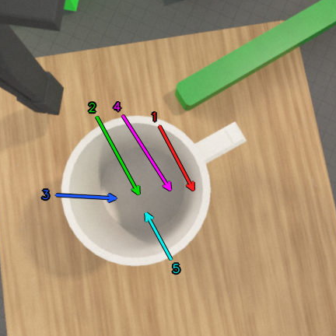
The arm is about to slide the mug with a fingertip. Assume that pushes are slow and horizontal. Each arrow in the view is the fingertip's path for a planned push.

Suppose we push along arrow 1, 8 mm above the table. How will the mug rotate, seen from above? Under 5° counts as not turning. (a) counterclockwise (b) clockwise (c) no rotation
b
